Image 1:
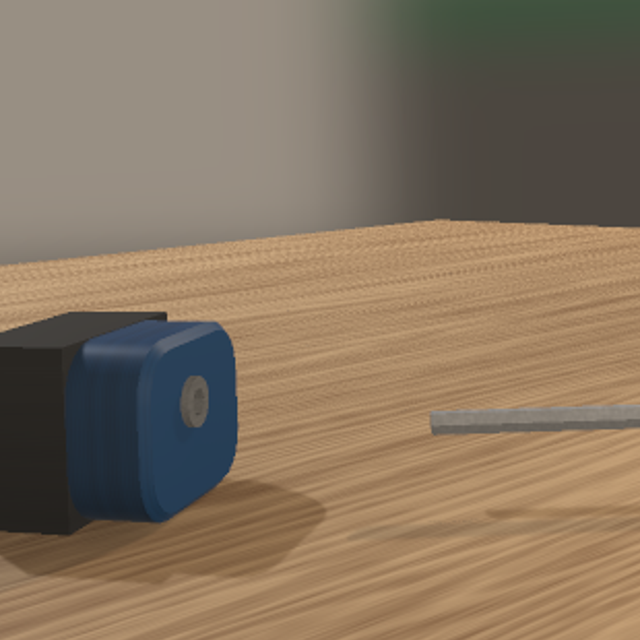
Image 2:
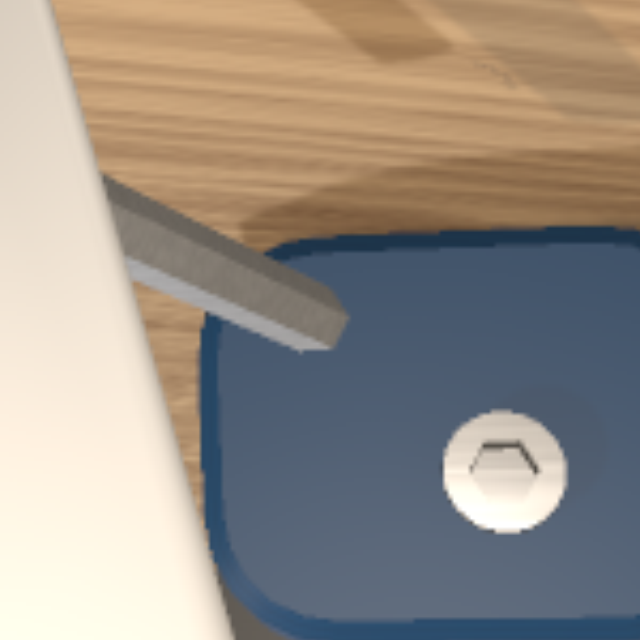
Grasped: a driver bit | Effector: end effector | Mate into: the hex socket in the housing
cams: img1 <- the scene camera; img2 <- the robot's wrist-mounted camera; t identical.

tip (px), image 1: (431, 423)
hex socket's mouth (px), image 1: (198, 401)
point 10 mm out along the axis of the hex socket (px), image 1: (257, 403)
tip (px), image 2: (316, 320)
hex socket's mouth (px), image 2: (504, 471)
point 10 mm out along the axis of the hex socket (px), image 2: (508, 454)
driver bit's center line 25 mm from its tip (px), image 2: (155, 245)
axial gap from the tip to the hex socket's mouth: 35.1 mm
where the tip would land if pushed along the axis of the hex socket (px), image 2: (335, 402)
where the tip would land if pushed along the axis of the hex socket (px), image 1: (226, 416)
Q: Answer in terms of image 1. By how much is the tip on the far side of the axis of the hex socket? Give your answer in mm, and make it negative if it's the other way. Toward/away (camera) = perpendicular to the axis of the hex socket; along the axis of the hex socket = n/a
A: +11.7
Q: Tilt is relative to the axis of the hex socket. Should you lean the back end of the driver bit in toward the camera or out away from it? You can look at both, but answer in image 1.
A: toward
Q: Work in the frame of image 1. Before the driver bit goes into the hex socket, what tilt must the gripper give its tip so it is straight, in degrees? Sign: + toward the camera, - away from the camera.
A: -16°
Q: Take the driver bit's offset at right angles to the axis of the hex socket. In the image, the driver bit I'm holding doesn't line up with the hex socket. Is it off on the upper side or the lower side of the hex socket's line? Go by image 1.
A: lower
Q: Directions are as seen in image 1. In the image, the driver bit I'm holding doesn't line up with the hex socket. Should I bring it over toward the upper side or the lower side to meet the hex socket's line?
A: upper
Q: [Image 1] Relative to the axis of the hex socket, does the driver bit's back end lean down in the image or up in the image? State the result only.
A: up
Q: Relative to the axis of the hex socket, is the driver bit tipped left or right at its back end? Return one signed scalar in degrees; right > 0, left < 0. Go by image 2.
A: -16
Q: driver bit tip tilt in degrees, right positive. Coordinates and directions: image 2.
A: 16
